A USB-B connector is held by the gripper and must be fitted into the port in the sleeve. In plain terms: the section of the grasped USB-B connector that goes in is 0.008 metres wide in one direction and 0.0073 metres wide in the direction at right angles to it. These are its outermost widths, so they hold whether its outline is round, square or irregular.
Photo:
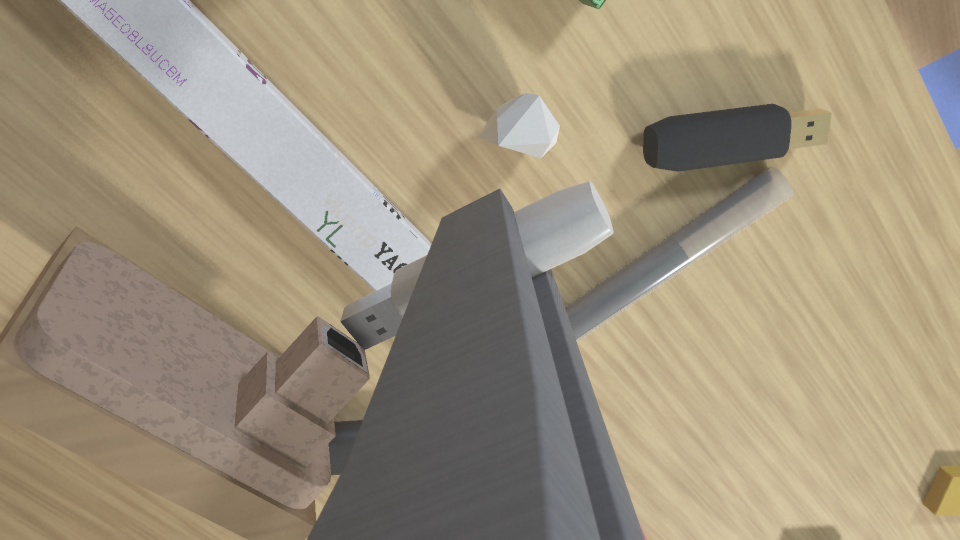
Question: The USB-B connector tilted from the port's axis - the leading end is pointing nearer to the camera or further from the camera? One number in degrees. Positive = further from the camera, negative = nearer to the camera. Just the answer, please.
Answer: 10
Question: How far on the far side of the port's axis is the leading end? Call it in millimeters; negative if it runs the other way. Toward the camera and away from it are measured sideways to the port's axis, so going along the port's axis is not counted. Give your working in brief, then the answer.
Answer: Leading end at x=354, y=325, port at x=344, y=345
Gap along the axis ≈ 3.2 mm
Pushed straight in, it lands at x=343, y=336
Its miss has a component of 6.3 px further from the camera
Scale that way ≈ 1.76 px/mm
Offset = 6.3 / 1.76 = 3.6 mm
So: 3.6
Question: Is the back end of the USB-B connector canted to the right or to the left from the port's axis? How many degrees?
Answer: right, 20°
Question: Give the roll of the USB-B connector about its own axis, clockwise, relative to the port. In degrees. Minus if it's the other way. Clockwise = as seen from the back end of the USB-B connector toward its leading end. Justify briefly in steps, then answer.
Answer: Across its leading end, its midline runs from x=342, y=310 to x=365, y=339
Matched to the port, that would run from x=342, y=310 to x=366, y=338
So it's rolled about 2° clockwise
So: 2
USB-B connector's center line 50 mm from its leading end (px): x=585, y=214
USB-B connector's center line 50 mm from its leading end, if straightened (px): x=529, y=134
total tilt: 22°
